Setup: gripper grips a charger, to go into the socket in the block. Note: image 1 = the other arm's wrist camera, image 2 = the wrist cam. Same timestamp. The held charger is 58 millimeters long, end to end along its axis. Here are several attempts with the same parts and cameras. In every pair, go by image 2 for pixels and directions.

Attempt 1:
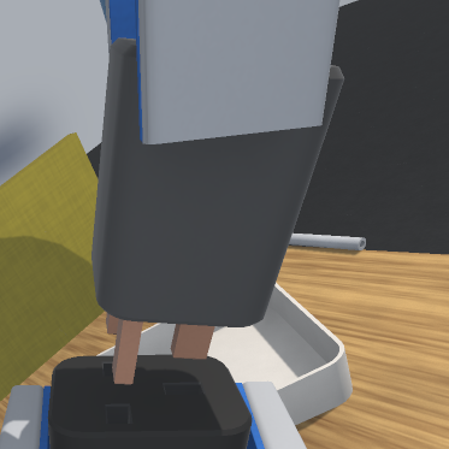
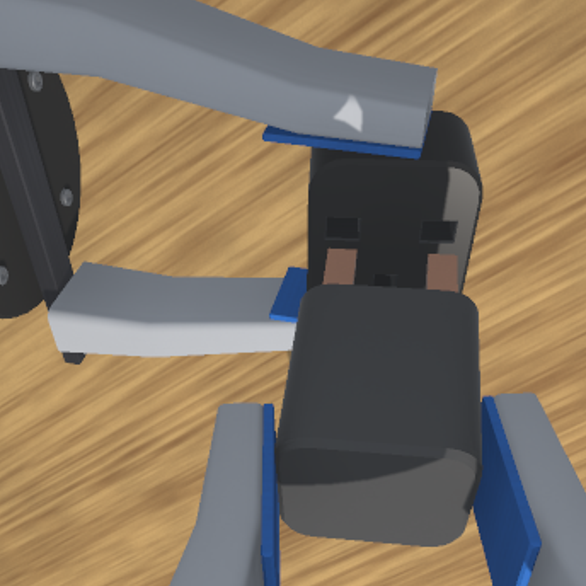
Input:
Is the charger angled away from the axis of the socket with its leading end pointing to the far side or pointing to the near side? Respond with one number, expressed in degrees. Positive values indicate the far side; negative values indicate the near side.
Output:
-4.8
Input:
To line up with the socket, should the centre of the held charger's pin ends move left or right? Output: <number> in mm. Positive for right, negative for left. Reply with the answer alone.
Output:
-0.2
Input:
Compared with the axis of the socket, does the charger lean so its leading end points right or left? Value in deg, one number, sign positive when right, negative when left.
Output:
5.3
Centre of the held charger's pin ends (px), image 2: [389, 290]

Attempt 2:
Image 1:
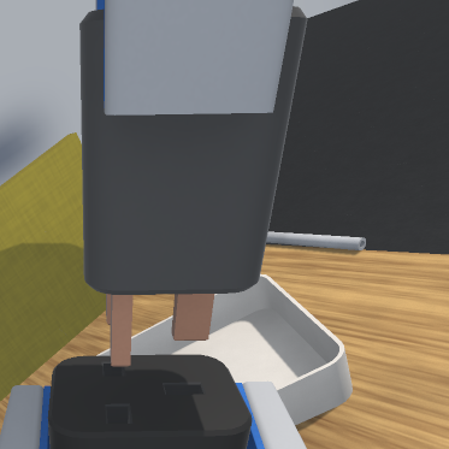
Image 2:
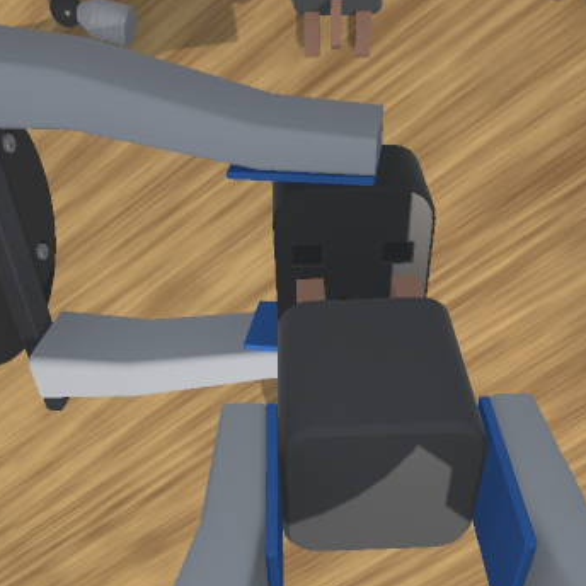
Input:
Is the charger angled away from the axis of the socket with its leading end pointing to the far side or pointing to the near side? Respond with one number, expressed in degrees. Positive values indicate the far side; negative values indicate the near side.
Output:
0.0
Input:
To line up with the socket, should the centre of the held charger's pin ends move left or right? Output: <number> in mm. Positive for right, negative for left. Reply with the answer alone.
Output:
0.0
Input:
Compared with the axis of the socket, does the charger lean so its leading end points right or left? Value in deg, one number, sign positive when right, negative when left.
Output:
0.0
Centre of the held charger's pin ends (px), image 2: [355, 318]

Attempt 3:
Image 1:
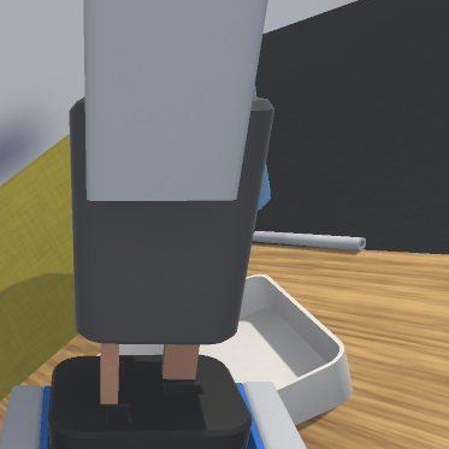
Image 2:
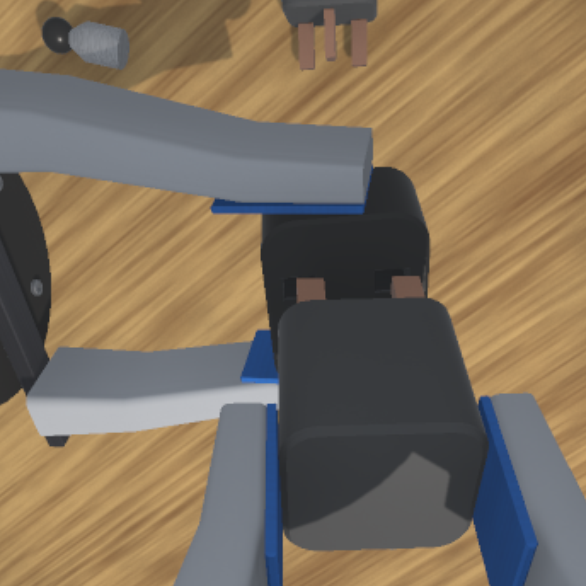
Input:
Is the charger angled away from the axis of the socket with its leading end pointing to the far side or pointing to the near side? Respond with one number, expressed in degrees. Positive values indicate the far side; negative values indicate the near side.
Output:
0.0
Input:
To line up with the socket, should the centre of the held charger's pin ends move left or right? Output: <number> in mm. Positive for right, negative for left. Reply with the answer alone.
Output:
-2.2
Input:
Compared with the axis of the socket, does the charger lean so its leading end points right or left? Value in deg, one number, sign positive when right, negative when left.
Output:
0.0
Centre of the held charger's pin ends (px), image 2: [355, 318]
